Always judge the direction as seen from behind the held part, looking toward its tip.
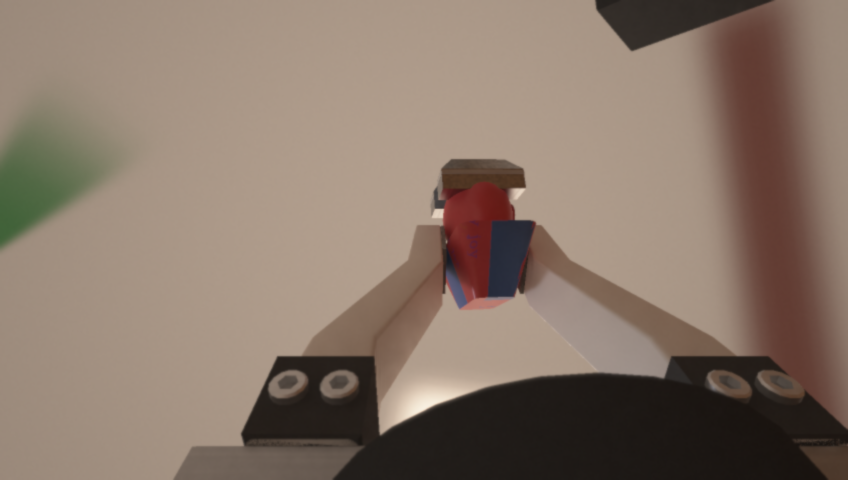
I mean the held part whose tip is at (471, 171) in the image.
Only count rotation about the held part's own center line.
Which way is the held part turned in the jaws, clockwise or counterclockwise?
Clockwise
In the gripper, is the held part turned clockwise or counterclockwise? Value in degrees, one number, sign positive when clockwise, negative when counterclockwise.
7
